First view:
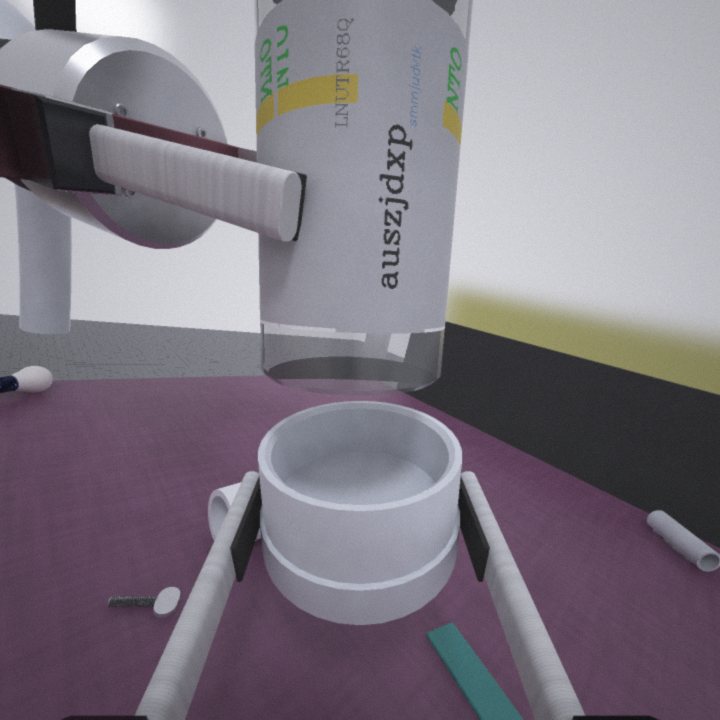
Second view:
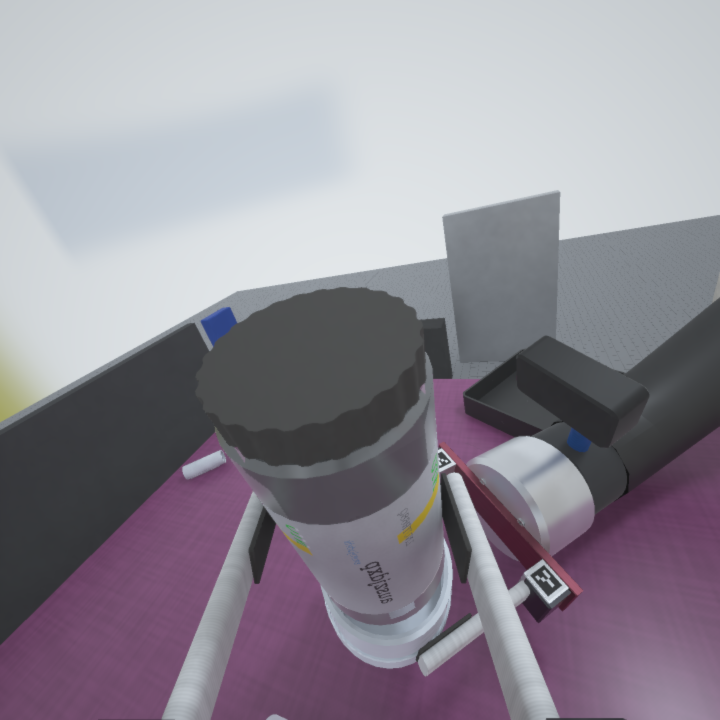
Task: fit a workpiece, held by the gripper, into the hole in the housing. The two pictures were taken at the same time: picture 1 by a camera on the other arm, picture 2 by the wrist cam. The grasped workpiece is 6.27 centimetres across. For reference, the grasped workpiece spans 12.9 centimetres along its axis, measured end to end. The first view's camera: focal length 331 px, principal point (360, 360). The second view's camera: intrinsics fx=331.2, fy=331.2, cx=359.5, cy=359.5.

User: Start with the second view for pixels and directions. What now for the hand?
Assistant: Tilt the workpiece's tail end 6° right, pivoting on its leading end. Shift the workpiece 1.6 mm right and 4.1 mm away from the camera. Then slide it straight in.
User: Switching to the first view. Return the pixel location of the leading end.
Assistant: (351, 371)
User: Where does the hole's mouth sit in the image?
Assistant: (360, 440)
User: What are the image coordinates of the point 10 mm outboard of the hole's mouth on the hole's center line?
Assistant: (360, 416)
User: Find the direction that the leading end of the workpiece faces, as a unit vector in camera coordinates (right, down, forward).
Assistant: [-0.04, 0.98, 0.19]
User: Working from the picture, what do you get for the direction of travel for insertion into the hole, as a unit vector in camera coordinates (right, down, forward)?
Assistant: [0.00, 0.96, 0.28]
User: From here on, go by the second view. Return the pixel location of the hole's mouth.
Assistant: (384, 560)
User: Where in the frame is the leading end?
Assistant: (380, 548)
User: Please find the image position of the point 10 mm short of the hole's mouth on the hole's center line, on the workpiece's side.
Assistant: (383, 553)
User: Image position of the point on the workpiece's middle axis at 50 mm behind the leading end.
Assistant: (362, 496)
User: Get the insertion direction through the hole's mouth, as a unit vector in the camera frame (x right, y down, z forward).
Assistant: [0.08, 0.79, 0.61]
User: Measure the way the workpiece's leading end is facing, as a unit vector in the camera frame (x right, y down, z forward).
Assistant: [0.18, 0.77, 0.61]
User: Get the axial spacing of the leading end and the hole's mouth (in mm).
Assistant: 26.2 mm
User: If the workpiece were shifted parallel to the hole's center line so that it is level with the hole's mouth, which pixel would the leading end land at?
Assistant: (382, 569)
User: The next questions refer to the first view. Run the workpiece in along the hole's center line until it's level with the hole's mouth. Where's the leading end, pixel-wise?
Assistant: (351, 436)
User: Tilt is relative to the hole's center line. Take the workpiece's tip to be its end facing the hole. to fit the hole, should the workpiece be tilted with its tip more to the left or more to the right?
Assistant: right
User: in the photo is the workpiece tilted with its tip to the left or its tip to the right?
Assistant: left
